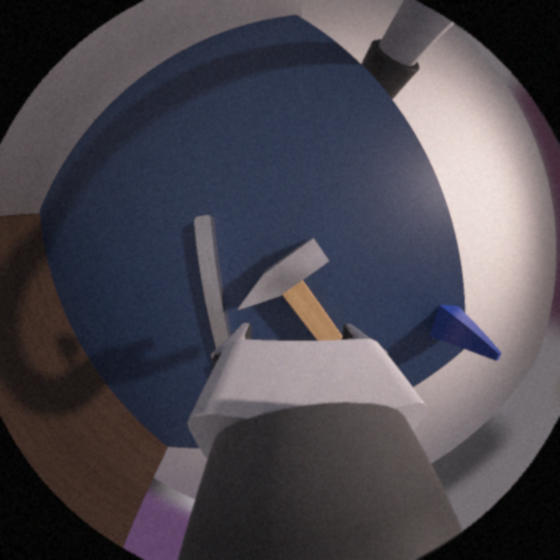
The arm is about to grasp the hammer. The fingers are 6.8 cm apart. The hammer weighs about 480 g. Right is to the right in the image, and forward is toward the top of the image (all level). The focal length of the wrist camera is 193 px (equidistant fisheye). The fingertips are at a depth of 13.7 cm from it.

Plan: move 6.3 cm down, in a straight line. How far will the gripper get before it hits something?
About 5.5 cm

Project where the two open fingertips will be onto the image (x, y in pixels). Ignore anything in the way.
(261, 304) and (326, 305)

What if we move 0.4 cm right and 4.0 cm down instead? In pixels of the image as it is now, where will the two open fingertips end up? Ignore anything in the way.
(262, 312) and (334, 313)

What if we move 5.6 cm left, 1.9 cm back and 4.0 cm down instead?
(205, 328) and (271, 332)

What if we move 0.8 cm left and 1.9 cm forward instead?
(238, 308) and (334, 309)

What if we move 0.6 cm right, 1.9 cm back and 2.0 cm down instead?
(263, 341) and (340, 341)
